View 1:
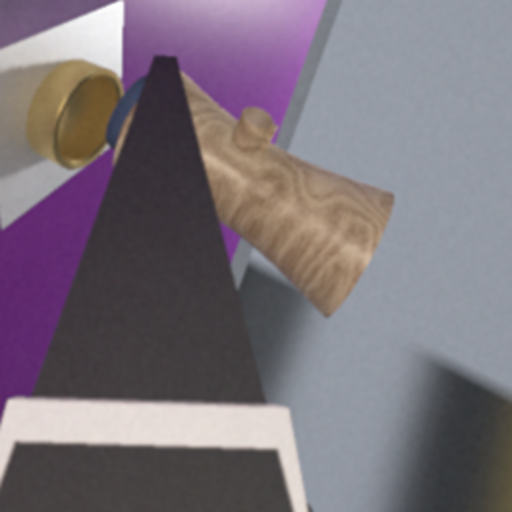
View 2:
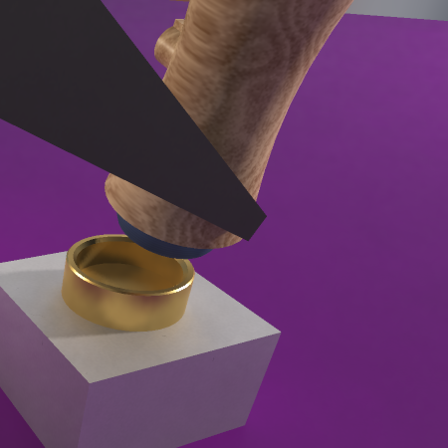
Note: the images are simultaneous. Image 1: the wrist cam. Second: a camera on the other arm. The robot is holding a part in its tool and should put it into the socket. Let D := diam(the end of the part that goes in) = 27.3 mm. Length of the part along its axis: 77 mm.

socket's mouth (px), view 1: x=91, y=119
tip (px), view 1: x=131, y=109
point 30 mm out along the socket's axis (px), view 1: x=173, y=155
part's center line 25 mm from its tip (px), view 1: x=196, y=150
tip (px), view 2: x=165, y=227
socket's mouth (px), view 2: x=130, y=261
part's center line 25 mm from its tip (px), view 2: x=204, y=140
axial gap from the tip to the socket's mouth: 8 mm
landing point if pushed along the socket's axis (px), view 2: x=159, y=253
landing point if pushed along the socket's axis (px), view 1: x=113, y=102
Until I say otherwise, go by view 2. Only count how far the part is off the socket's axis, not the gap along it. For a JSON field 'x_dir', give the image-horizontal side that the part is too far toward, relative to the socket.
right
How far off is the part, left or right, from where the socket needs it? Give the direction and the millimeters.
7 mm right
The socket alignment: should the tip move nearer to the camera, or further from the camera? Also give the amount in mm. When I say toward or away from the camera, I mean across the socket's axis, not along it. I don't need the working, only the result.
8 mm nearer
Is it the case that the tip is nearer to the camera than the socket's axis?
no
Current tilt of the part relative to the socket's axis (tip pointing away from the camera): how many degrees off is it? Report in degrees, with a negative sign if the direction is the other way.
9
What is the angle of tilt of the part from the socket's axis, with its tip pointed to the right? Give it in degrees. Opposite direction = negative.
-9
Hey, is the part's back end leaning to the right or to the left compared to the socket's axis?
right
